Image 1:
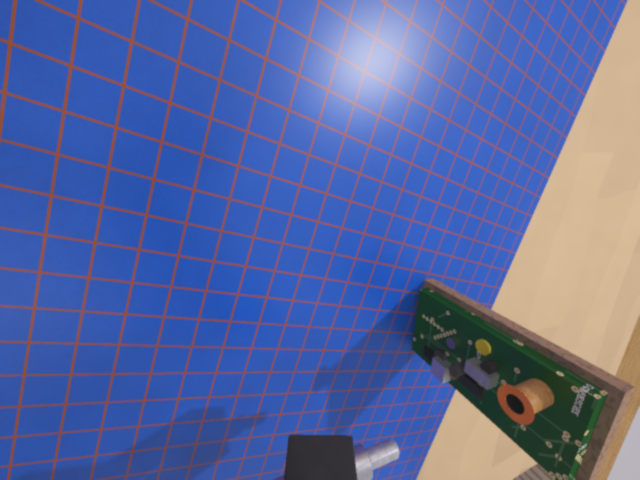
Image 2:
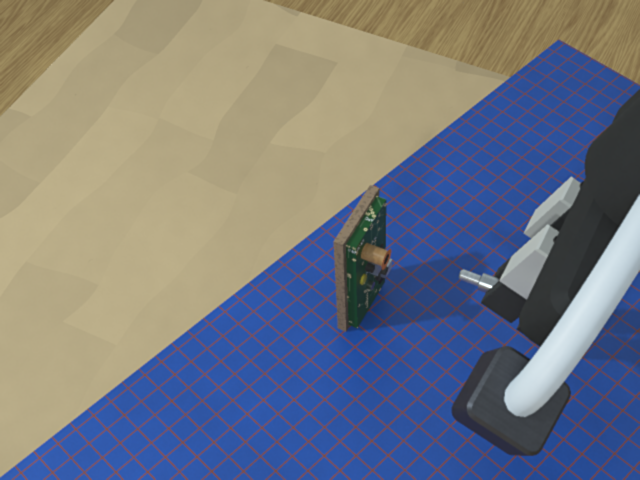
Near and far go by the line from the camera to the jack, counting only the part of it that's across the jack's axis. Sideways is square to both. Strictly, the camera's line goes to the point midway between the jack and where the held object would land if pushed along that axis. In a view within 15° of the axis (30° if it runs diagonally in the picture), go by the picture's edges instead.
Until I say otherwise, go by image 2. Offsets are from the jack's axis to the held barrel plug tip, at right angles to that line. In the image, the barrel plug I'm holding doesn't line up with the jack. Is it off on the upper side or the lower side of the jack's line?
upper
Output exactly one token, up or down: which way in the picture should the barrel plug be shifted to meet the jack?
down
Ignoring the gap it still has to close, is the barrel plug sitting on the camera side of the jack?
No
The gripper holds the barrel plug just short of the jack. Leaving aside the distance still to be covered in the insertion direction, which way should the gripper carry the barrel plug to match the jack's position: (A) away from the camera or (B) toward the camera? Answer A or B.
B
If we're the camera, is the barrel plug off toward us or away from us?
away from us
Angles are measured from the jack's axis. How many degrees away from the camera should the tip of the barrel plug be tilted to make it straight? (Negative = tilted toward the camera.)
3°
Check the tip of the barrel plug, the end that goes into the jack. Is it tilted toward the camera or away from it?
Toward the camera
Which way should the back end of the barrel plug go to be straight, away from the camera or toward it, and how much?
Toward the camera, 3 degrees.
